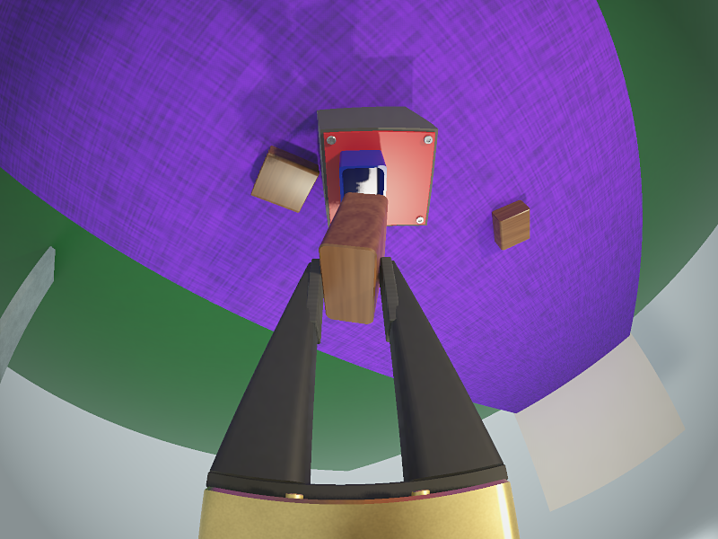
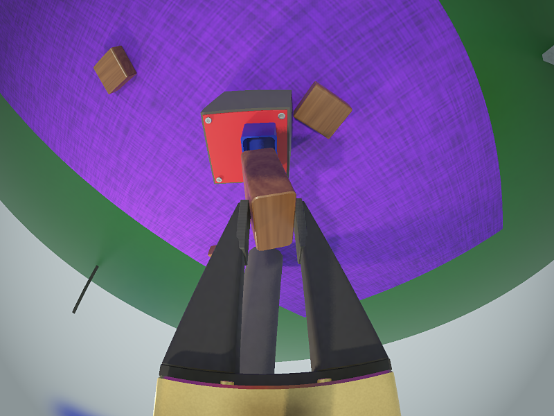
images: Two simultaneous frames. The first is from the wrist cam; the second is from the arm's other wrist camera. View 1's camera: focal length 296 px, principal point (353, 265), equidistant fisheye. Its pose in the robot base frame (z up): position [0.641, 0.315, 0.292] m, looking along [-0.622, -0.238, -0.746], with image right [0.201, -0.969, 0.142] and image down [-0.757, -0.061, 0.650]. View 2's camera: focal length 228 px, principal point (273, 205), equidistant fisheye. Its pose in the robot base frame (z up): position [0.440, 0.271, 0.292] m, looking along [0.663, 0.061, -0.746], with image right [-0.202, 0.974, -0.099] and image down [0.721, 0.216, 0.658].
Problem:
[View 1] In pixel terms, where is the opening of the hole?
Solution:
(363, 202)

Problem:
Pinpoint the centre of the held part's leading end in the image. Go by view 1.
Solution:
(365, 229)

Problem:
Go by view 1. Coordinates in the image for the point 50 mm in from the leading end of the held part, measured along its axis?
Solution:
(349, 283)

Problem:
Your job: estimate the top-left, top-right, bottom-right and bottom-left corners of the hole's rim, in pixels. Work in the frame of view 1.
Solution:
(341, 168), (384, 167), (382, 233), (344, 234)

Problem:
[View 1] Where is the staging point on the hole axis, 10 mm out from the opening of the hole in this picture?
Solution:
(364, 210)

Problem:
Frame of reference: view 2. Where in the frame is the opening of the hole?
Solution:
(260, 163)

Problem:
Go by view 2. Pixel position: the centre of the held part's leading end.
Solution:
(259, 176)

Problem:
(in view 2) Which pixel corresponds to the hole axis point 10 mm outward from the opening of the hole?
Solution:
(260, 169)

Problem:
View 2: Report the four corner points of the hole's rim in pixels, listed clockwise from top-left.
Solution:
(242, 138), (275, 136), (276, 186), (247, 187)

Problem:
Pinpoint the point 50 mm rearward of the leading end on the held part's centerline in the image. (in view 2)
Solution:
(273, 221)

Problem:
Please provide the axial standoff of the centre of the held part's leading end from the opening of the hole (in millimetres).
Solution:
26.9 mm

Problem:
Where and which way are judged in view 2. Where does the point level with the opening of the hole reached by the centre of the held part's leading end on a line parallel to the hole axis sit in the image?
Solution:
(260, 159)

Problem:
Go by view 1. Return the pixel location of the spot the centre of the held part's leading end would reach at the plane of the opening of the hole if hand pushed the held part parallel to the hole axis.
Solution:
(363, 208)

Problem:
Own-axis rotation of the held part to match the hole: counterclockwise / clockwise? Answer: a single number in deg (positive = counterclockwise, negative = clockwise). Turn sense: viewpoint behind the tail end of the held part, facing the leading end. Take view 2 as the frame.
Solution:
0.7

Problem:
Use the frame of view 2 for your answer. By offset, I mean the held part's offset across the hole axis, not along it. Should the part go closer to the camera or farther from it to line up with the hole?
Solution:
Farther

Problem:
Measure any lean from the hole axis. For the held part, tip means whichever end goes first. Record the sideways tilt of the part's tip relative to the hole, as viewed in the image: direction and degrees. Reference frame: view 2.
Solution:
Left, 12.0°

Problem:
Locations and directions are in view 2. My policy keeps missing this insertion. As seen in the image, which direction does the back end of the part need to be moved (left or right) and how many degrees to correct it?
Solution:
Left, 12.0 degrees
